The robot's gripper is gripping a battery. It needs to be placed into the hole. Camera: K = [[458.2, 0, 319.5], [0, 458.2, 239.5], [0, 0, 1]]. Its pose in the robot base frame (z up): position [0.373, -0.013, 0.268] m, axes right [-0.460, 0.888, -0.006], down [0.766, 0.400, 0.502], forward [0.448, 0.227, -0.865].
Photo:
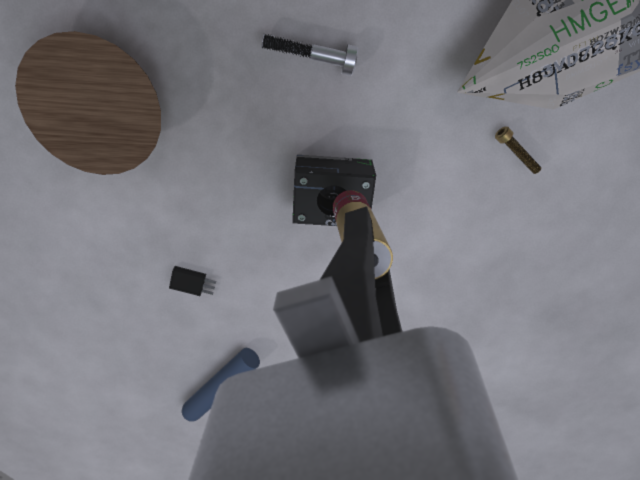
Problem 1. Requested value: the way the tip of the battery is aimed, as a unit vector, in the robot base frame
[0.14, 0.00, -0.99]
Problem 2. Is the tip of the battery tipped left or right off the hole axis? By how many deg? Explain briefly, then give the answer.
Tip at (350, 206)
10 mm back along its center line: (352, 213)
If it were straight, that would be at (351, 215)
The difference has a component of 1.5 px right
At about 1.99 px/mm, that's 1.5 / 1.99 = 0.8 mm
Its rear end leans asin(0.8 / 10) = 5° that way, so its tip points left
Answer: left, 5°
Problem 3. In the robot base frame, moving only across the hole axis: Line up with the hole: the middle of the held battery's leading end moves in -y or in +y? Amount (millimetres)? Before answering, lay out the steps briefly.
Move right ≈ -8.9 mm, along [-0.54, 0.84, 0.00]
Move away from the camera ≈ 7.9 mm, along [0.84, 0.54, 0.00]
y: -8.9 × 0.84 + 7.9 × 0.54 = -3.2 mm
Answer: -y, 3.2 mm
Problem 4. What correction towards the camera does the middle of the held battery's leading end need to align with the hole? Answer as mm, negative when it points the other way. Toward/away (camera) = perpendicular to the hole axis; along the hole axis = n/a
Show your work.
Tip at (350, 206), hole at (333, 201)
Gap along the axis ≈ 25.5 mm
Pushed straight in, it lands at (347, 187)
Its miss has a component of 12.5 px towards the camera
Scale that way ≈ 1.59 px/mm
Offset = 12.5 / 1.59 = 7.9 mm
Answer: -7.9
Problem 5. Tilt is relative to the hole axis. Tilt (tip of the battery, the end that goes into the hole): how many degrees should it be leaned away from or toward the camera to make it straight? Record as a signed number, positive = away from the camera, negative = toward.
-7°
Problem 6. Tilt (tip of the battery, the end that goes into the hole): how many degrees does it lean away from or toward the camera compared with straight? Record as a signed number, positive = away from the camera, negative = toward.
7°
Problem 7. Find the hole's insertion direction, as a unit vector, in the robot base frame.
[0.00, 0.00, -1.00]
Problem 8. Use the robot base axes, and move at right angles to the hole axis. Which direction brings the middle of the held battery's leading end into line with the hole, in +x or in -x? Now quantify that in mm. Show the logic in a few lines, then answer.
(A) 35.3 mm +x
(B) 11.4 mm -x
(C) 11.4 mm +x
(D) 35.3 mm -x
Move right ≈ -8.9 mm, along [-0.54, 0.84, 0.00]
Move away from the camera ≈ 7.9 mm, along [0.84, 0.54, 0.00]
x: -8.9 × -0.54 + 7.9 × 0.84 = 11.4 mm
Answer: C
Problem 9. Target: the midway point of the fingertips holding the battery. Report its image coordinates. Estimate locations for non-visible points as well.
(368, 242)
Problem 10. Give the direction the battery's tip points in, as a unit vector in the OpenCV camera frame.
[-0.06, -0.39, 0.92]
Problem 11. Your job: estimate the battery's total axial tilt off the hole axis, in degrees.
8°
